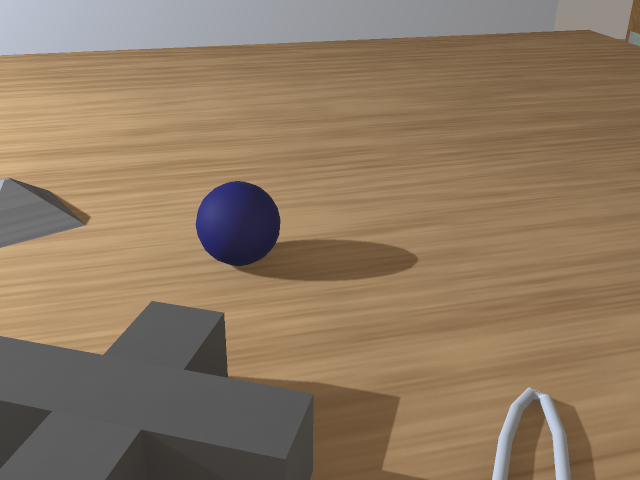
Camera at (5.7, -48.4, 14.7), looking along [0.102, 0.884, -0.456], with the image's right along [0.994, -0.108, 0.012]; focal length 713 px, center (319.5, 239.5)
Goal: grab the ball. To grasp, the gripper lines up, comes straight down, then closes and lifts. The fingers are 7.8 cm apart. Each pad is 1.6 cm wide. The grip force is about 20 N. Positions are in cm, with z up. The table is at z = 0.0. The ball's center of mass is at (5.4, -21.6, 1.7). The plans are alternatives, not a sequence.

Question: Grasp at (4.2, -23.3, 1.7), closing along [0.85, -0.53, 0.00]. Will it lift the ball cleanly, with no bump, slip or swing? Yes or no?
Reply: No

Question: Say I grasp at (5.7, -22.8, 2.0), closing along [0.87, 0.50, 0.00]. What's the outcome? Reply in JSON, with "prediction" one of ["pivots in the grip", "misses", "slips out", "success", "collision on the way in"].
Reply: {"prediction": "success"}

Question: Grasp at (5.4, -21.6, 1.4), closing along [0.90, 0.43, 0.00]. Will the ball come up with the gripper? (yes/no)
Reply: yes

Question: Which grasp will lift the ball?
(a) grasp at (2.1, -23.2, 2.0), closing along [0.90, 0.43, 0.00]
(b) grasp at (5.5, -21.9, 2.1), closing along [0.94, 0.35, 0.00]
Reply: (b)
